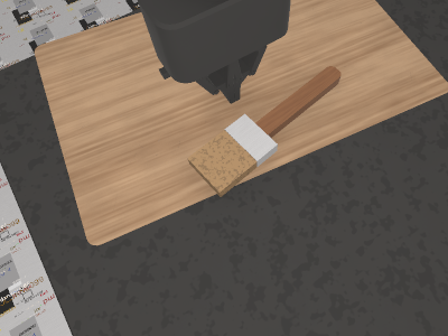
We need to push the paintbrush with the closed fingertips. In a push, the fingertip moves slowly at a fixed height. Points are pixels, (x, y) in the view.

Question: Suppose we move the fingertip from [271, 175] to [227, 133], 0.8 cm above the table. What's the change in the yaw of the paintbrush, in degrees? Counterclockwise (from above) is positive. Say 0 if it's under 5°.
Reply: -29
